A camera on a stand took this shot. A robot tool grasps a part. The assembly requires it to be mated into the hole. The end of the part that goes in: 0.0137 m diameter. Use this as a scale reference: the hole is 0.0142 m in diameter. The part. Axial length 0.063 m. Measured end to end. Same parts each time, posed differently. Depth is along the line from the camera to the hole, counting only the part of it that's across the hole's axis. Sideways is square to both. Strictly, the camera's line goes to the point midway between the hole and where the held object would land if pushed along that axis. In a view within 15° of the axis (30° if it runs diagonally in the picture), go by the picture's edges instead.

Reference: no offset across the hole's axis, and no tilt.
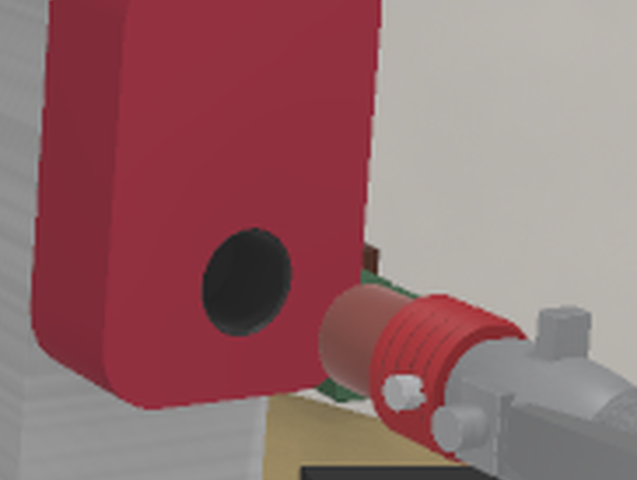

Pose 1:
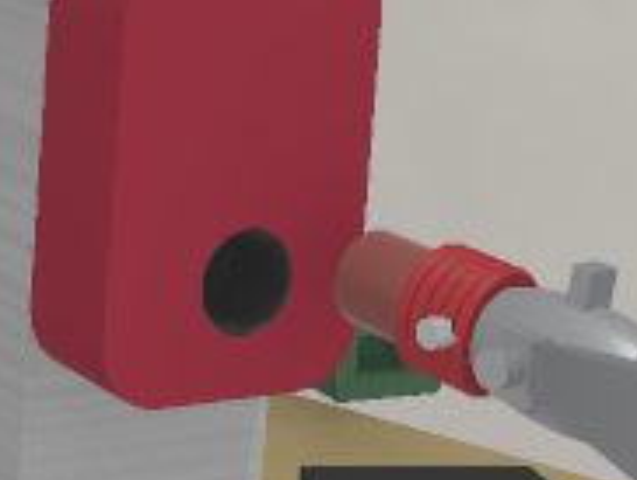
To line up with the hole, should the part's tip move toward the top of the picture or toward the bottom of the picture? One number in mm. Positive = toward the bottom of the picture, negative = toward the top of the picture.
7.6
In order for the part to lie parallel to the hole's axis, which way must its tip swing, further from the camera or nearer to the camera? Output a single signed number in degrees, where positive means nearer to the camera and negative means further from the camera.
-10.5
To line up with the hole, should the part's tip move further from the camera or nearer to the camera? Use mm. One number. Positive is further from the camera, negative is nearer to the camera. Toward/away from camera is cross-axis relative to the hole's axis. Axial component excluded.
-14.2
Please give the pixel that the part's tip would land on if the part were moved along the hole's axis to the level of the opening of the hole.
[340, 263]

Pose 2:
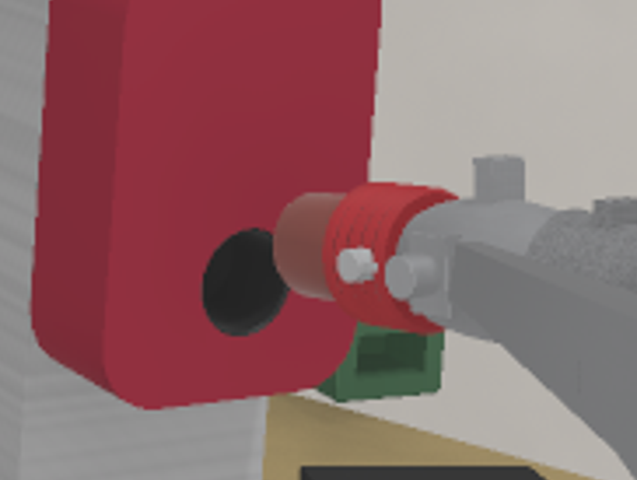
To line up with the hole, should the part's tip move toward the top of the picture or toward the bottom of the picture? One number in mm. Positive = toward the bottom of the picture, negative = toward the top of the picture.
8.3
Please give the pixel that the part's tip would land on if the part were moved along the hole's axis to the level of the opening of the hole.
[252, 219]

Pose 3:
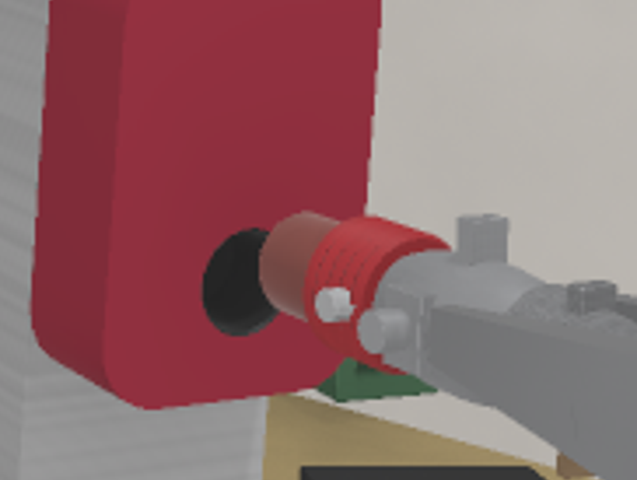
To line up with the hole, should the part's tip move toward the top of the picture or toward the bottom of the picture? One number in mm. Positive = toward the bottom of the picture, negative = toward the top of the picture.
5.4
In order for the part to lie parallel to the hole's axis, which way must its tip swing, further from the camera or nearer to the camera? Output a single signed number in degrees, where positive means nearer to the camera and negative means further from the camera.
1.8
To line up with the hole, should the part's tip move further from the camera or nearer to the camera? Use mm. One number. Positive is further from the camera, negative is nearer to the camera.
2.5
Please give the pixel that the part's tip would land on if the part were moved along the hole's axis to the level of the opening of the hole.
[249, 240]

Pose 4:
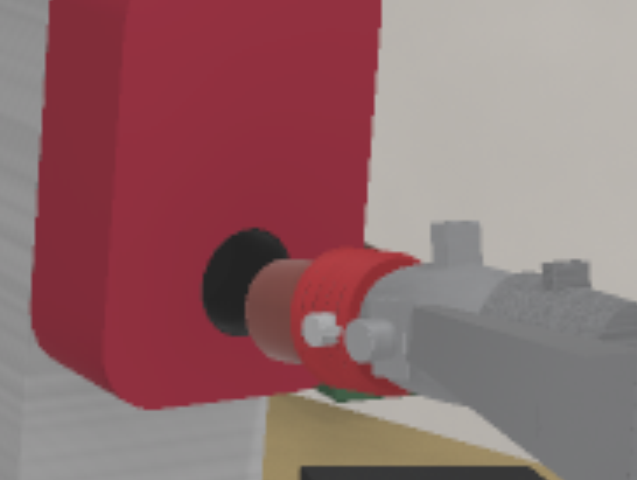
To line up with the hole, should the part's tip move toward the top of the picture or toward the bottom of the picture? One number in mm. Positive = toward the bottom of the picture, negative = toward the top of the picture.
-1.2
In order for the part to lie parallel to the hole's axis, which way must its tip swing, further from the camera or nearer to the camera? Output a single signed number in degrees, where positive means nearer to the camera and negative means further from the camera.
5.0
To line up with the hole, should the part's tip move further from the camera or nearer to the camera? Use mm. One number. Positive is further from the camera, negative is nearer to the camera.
-1.5
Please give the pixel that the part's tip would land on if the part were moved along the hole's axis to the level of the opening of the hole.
[251, 294]

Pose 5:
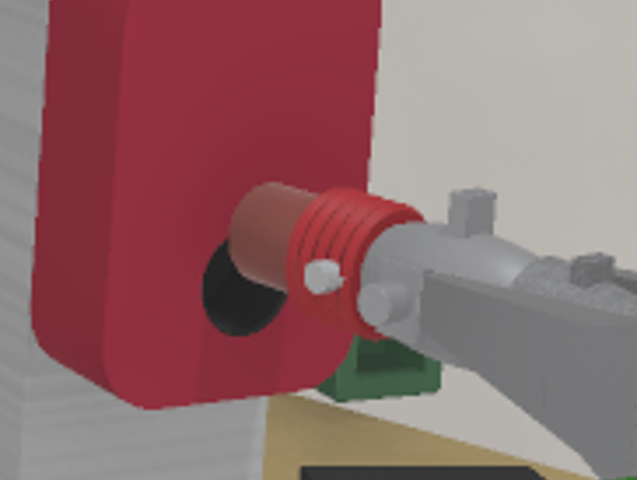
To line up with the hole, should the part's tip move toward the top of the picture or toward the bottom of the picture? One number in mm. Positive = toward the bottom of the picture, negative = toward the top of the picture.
7.4
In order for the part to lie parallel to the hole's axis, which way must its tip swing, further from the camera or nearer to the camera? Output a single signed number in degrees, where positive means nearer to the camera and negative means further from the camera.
-8.0
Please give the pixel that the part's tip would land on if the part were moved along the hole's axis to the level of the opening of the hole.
[257, 228]

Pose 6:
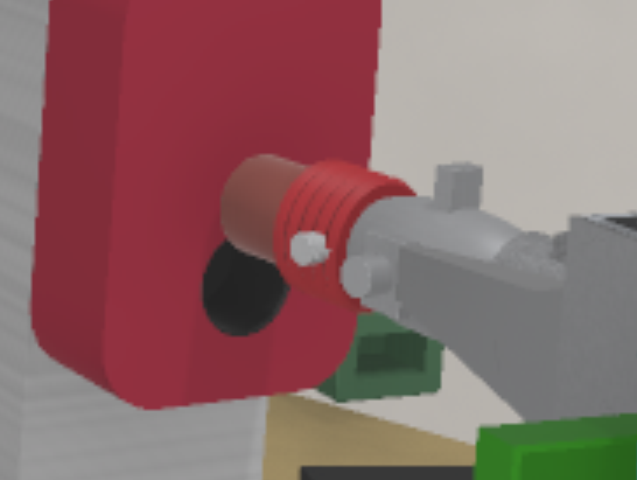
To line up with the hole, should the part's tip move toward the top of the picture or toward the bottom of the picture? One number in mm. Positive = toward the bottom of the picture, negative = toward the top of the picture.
10.6
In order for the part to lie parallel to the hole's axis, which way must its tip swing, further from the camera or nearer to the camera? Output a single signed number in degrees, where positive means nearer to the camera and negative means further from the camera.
-6.5
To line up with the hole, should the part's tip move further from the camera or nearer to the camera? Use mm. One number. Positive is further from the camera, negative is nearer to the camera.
4.8
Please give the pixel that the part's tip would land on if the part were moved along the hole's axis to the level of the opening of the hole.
[251, 200]

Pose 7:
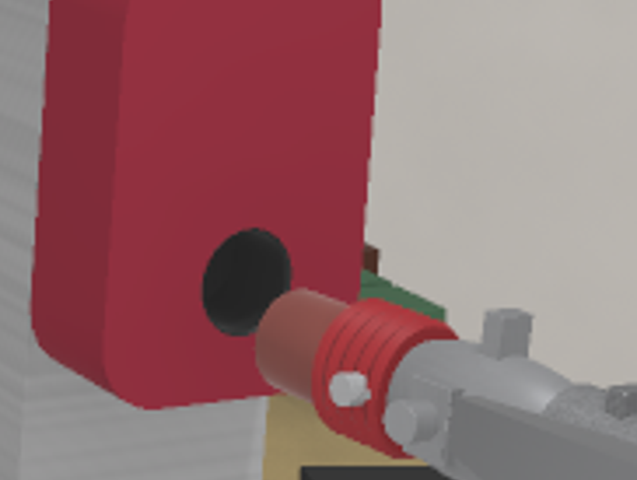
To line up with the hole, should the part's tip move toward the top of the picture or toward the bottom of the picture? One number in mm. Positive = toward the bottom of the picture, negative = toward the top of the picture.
-4.2
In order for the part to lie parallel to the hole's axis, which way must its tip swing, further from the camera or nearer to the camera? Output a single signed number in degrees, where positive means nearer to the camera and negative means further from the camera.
-6.2
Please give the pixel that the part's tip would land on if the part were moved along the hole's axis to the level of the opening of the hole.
[241, 314]
